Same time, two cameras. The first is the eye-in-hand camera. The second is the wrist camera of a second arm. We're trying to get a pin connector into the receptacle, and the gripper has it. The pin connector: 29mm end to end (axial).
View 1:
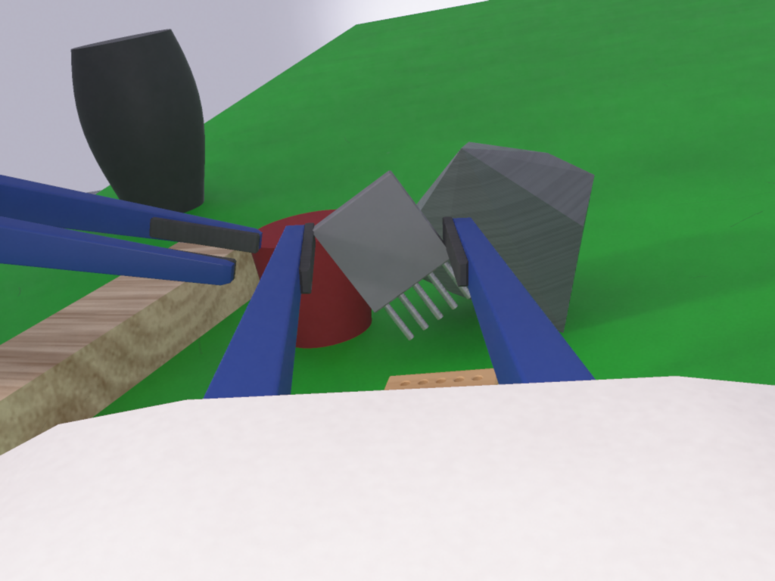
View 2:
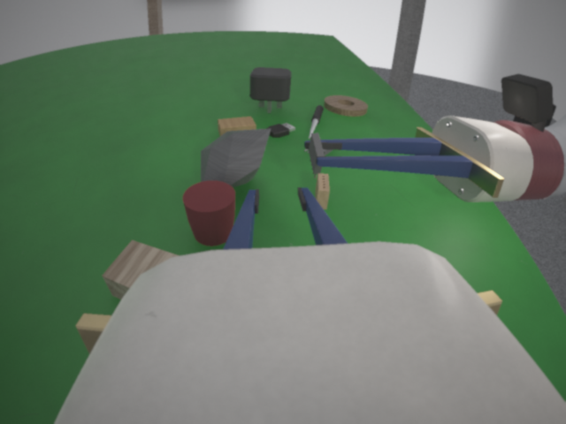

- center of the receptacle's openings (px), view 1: [440, 380]
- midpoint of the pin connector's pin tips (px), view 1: [440, 317]
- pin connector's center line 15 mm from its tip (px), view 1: [394, 257]
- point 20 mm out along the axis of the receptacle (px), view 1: [423, 283]
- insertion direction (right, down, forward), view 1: [0.18, 0.92, 0.34]
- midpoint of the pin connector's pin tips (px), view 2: [312, 169]
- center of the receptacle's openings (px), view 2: [323, 181]
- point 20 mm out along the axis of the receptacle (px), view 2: [327, 156]
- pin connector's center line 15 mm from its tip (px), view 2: [315, 157]
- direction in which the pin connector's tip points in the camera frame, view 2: [-0.02, 0.41, 0.91]
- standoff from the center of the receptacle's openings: 9.3 mm
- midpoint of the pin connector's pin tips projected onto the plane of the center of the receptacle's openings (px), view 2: [311, 180]
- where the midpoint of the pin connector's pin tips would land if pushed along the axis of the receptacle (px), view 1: [447, 360]
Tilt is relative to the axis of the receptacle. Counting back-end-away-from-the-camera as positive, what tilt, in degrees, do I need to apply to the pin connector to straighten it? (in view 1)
-5 degrees
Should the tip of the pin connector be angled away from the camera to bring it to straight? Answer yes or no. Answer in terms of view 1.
yes
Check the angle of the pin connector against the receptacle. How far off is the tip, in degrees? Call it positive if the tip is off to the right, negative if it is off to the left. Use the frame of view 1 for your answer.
+26°
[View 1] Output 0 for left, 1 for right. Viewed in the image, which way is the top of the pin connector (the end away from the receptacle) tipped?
0
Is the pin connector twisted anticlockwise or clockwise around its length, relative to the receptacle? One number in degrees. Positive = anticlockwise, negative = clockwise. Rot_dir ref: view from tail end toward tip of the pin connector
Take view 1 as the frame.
14
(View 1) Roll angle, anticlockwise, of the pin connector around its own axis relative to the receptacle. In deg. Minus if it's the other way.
14
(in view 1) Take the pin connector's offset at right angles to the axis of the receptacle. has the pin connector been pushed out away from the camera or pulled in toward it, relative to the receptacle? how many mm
pushed out away from the camera, 8.4 mm
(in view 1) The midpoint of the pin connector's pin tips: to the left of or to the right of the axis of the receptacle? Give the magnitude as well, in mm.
2.0 mm right
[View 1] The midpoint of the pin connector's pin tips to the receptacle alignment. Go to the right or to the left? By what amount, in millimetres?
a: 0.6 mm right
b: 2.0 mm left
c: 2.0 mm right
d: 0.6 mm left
b
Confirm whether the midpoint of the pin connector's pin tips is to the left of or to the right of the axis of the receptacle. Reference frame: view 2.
left
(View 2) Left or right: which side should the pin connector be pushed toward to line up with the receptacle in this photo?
right
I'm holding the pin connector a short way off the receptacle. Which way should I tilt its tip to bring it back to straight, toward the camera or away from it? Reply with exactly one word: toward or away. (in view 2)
toward
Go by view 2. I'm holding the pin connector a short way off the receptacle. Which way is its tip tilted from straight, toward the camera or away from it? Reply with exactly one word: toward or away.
away
